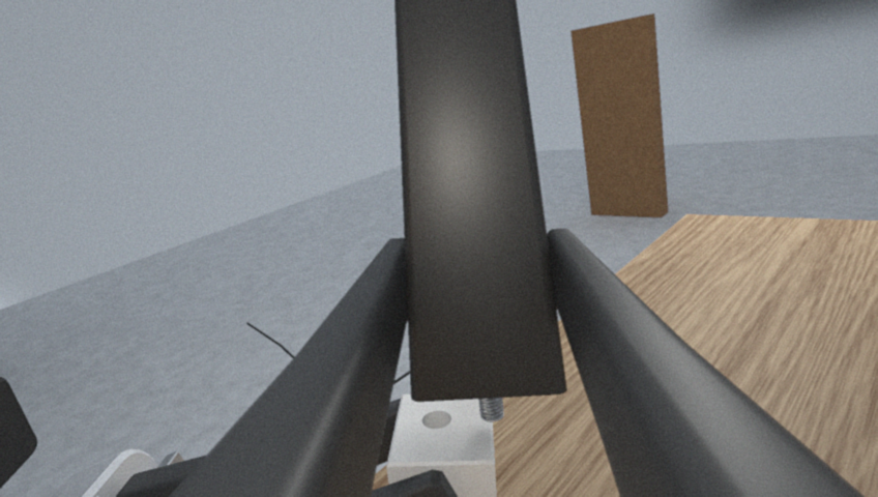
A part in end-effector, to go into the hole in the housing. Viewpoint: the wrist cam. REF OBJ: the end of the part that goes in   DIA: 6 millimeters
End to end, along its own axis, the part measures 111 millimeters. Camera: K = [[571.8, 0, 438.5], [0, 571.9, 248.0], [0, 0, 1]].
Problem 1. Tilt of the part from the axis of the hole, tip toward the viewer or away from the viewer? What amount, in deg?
Toward, 6 deg

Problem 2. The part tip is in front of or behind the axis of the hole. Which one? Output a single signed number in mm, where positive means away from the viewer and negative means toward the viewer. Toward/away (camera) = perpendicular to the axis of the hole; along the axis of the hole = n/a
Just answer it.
-4.0

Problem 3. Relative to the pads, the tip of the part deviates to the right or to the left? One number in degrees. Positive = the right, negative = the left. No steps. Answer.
2

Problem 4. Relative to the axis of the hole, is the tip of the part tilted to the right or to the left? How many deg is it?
Right, 1 deg

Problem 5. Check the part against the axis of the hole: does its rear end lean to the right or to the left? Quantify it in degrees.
Left, 1 deg

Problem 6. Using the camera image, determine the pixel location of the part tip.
[492, 416]

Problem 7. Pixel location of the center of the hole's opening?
[436, 419]

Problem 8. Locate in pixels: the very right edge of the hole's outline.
[451, 418]

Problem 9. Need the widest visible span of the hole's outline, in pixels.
30 px

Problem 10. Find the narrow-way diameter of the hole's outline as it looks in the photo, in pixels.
18 px

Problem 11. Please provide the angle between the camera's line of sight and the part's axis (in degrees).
61 deg

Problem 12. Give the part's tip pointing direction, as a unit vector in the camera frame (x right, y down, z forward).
[0.10, 0.97, 0.22]

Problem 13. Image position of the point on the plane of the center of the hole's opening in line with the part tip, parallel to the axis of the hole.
[492, 425]

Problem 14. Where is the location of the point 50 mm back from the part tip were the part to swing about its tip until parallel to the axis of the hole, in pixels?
[481, 220]
